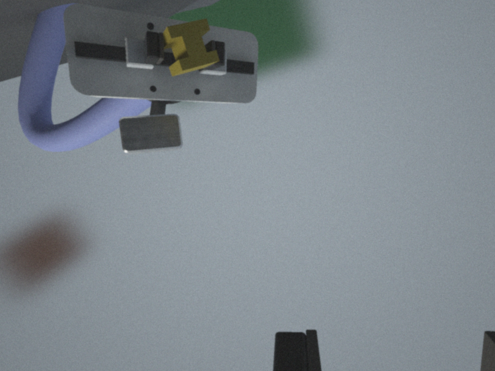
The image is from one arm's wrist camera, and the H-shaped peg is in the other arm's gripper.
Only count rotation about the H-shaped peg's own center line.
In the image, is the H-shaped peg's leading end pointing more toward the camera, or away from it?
Toward
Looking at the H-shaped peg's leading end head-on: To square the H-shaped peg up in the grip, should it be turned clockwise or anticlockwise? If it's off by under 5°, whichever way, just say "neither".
Clockwise
